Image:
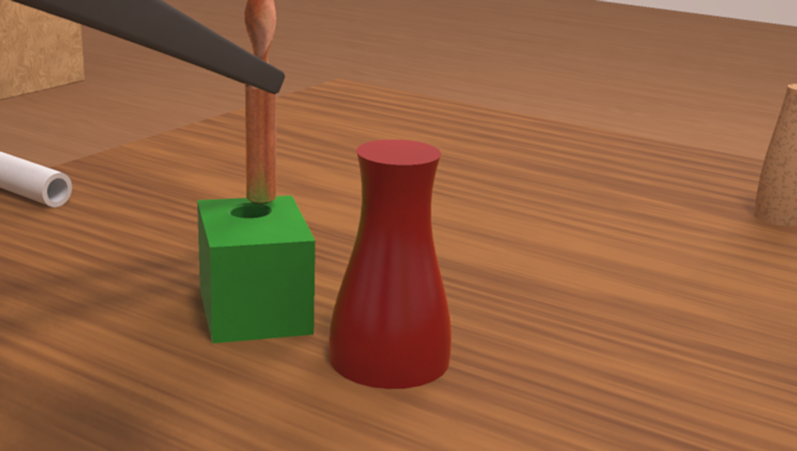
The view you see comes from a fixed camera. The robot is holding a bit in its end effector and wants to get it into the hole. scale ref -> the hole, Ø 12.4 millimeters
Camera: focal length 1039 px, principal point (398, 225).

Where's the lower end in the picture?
(261, 200)

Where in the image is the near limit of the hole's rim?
(249, 217)

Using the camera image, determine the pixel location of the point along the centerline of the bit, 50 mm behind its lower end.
(260, 45)

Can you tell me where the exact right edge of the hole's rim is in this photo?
(269, 210)

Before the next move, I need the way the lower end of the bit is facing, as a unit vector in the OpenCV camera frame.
[-0.04, 0.93, 0.37]

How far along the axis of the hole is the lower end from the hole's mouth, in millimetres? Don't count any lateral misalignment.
2.2 mm

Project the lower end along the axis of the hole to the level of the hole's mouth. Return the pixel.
(261, 206)

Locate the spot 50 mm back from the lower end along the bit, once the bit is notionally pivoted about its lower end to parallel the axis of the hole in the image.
(260, 45)

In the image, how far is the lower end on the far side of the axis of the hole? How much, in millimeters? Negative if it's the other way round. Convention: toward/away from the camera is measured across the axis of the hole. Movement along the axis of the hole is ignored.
3.7

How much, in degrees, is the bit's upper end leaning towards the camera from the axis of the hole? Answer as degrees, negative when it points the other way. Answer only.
0
